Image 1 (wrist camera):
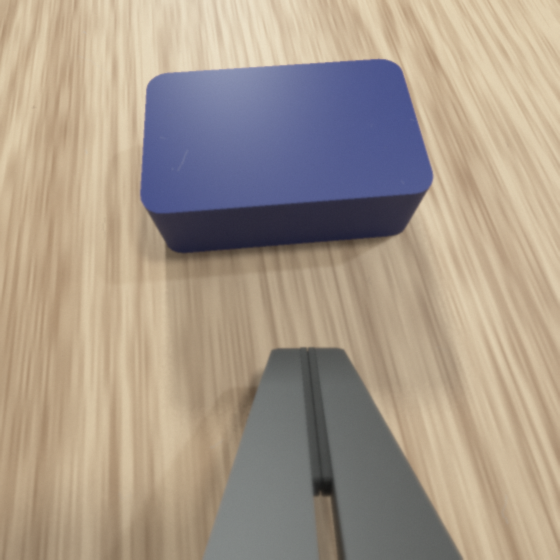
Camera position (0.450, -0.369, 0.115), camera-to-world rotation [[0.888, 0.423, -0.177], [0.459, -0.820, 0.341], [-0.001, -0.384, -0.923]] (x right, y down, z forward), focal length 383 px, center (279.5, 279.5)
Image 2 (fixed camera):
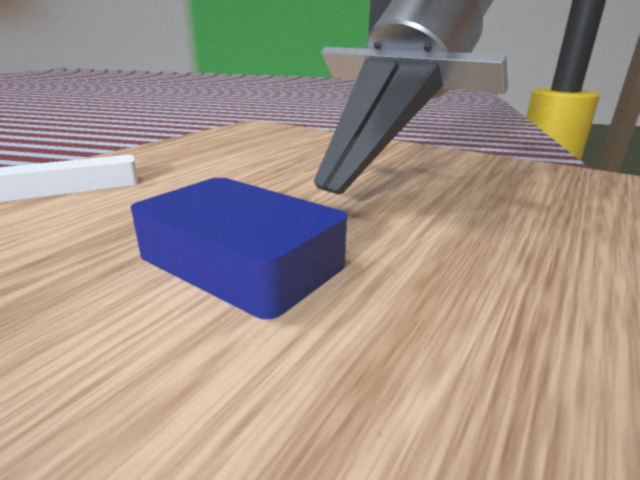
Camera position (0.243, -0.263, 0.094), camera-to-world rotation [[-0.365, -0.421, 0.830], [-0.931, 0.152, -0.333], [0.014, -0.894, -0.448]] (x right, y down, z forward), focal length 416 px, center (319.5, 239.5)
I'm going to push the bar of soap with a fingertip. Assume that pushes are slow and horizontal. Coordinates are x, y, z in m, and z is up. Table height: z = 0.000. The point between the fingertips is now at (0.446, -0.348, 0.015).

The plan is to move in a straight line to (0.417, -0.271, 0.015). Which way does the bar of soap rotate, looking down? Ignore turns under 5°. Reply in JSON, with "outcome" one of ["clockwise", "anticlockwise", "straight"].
{"outcome": "anticlockwise"}
